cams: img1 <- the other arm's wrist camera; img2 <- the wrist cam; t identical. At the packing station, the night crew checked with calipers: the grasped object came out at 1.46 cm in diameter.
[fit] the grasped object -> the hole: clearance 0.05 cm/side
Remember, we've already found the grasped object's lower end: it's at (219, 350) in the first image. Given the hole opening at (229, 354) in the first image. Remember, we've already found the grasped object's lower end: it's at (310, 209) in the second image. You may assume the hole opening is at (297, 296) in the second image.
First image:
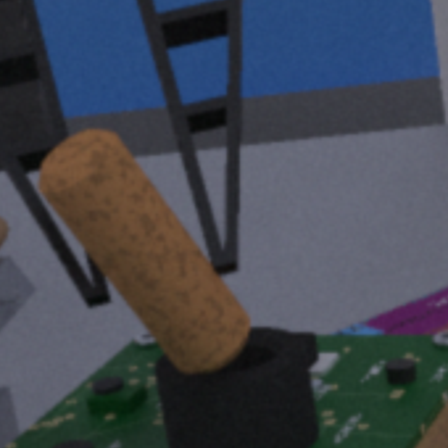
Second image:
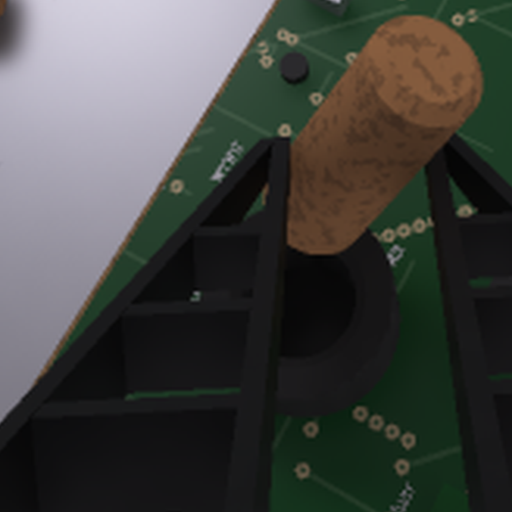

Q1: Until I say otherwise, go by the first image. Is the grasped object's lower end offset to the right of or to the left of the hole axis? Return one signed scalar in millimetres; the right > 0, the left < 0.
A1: -1.6
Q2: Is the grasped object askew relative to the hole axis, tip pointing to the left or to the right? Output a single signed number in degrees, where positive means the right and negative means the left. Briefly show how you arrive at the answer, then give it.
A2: Tip at (219, 350)
30 mm back along its center line: (116, 213)
If it were straight, that would be at (189, 174)
The difference has a component of 77.9 px to the left
At about 6.41 px/mm, that's 77.9 / 6.41 = 12.2 mm
Its tail end leans asin(12.2 / 30) = 24° that way, so its tip points to the right
=> +24
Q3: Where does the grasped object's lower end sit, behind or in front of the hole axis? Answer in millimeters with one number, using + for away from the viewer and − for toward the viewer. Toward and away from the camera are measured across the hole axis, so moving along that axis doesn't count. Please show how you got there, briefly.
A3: The first image: tip at (219, 350), hole at (229, 354)
The second image: tip at (310, 209), hole at (297, 296)
Let g be the gap along the axis, d the offset away from the first image's camera, and s the offset to the right in the first image
s ≈ -1.6 mm
In the first image it looks 0.9 mm out along the axis: 0.94 g + 0.34 d = 0.9
In the second image it looks 9.3 mm out along the axis: 0.23 g - 0.84 d + 0.48 s = 9.3
Solving: g = 4.8 mm, d = -10.7 mm
=> -10.7
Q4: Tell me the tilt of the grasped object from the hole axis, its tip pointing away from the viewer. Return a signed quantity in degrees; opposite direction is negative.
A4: +10
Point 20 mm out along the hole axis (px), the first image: (210, 243)
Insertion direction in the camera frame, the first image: [0.13, 0.91, 0.39]
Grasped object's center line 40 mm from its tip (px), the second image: (424, 71)
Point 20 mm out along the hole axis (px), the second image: (280, 261)
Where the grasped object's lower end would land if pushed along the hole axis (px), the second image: (313, 218)
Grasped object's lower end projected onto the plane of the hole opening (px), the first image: (224, 377)
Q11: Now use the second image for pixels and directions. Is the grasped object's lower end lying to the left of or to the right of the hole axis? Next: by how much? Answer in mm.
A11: Right, 1.8 mm
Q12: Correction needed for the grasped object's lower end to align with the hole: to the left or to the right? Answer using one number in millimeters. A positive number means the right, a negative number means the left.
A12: -1.8
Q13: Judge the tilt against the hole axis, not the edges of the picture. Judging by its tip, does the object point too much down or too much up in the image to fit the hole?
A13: down
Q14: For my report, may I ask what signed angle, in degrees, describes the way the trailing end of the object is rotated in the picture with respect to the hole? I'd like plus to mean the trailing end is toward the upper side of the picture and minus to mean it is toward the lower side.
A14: +9°
